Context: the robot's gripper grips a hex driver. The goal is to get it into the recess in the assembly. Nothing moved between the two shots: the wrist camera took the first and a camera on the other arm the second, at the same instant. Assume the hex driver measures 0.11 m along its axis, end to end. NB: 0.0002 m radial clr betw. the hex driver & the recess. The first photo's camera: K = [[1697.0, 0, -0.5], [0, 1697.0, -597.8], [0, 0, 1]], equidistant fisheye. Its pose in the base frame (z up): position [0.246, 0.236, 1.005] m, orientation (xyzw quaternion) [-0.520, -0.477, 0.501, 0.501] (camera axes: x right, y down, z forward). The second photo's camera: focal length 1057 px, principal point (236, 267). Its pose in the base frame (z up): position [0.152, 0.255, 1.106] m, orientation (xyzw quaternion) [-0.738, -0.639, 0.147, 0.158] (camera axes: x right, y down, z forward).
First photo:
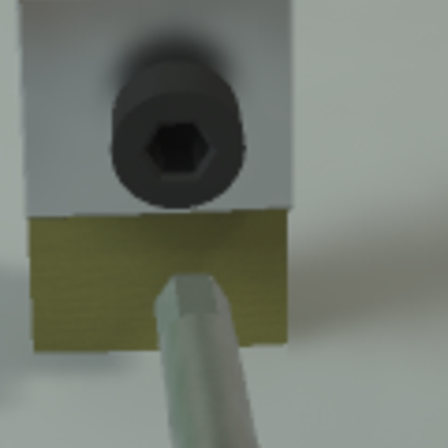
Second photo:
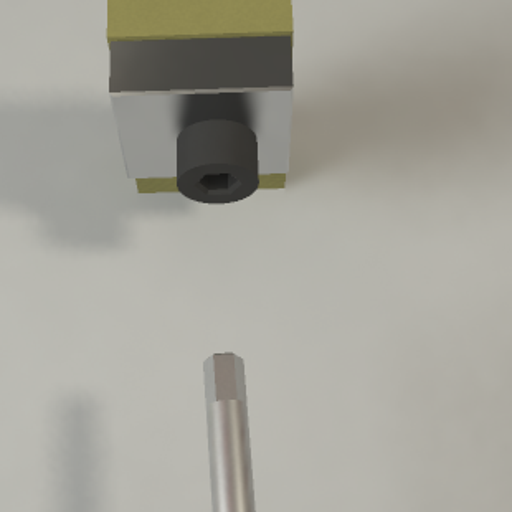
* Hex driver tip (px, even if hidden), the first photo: (190, 299)
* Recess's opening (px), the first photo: (178, 151)
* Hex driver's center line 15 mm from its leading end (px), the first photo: (202, 368)
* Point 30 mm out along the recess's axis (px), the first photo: (186, 257)
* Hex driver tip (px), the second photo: (223, 358)
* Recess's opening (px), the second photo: (217, 184)
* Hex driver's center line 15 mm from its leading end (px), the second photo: (228, 430)
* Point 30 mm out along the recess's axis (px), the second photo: (221, 312)
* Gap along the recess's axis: 40.1 mm
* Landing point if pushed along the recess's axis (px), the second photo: (218, 184)
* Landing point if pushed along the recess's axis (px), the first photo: (179, 151)
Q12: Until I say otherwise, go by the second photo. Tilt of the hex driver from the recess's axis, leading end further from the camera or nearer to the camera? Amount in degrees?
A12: 0°
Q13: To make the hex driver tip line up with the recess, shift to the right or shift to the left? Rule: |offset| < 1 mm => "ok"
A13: ok
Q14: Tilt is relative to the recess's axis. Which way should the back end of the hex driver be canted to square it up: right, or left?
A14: It should be canted left.
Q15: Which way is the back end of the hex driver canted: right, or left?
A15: It's canted right.
